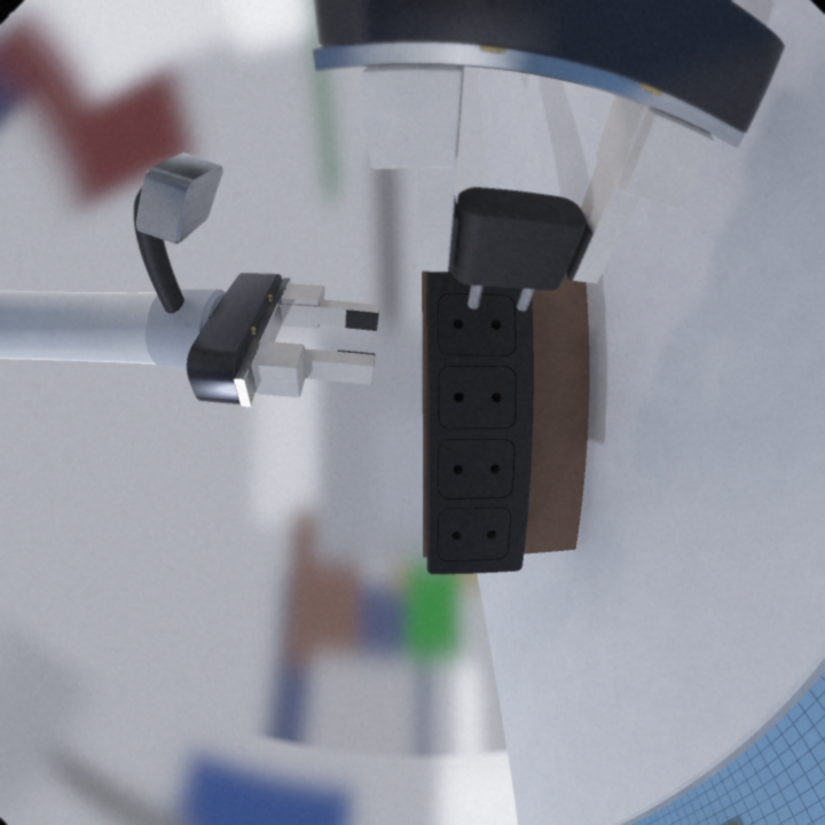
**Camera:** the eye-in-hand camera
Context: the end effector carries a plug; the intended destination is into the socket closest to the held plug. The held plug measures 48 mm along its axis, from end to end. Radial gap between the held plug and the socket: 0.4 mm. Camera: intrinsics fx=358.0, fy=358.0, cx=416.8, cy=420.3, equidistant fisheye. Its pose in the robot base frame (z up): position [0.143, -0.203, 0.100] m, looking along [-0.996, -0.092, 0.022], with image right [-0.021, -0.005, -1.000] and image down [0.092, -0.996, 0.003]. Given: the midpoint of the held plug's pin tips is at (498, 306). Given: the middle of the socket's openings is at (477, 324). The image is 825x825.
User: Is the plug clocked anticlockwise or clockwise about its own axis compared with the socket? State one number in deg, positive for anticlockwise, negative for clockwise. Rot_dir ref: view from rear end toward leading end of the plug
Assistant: 0.0

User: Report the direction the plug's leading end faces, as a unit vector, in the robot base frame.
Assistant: [-0.88, -0.48, 0.02]

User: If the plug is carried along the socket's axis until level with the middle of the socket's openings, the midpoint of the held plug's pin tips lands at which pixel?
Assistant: (481, 323)

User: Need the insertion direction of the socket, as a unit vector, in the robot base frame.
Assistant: [-1.00, 0.01, 0.00]

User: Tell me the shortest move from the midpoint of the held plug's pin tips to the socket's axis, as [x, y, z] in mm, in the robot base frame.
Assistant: [0.0, -0.3, 2.0]

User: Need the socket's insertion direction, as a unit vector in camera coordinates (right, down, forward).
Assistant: [0.02, -0.11, 0.99]

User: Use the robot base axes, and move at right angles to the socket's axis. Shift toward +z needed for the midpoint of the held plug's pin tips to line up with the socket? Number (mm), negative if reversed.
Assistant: 2.0

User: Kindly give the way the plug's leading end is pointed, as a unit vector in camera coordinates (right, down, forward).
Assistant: [0.00, 0.40, 0.92]

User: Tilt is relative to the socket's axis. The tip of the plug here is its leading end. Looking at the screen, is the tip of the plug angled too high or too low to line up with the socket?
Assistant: Too low

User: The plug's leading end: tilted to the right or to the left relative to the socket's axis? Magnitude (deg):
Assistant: 1.1 degrees left
